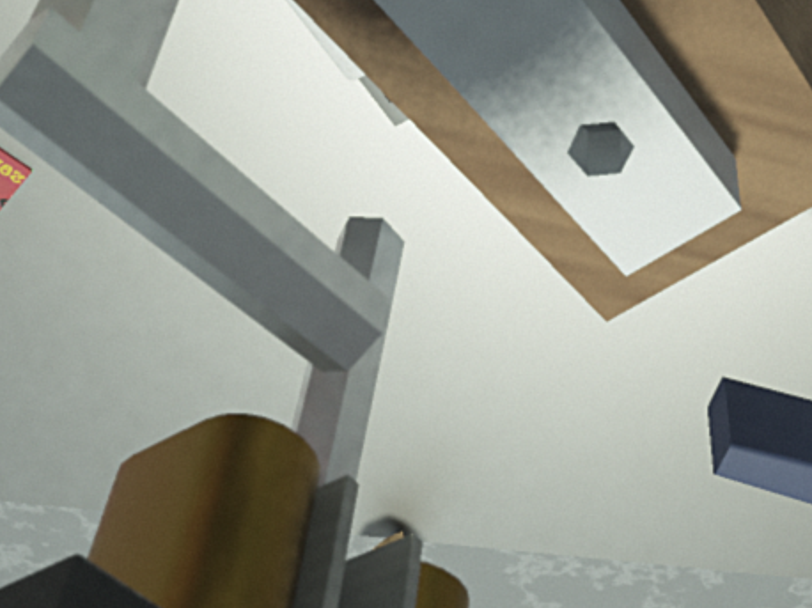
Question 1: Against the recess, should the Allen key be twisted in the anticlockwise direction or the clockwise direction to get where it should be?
anticlockwise
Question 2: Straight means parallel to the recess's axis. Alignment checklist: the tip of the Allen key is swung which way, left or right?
right
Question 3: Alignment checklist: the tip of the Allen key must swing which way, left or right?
left
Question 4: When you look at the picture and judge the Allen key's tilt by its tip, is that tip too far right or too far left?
The tip is too far right.
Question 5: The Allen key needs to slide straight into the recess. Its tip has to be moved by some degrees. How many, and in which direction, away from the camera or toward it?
3.6 degrees, away from the camera.
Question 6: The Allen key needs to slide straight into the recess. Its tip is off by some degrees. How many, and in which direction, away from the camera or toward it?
3.6 degrees, toward the camera.
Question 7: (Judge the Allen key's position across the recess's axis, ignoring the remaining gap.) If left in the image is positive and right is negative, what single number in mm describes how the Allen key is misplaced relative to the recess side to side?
+27.4 mm
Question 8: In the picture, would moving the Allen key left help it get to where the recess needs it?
No
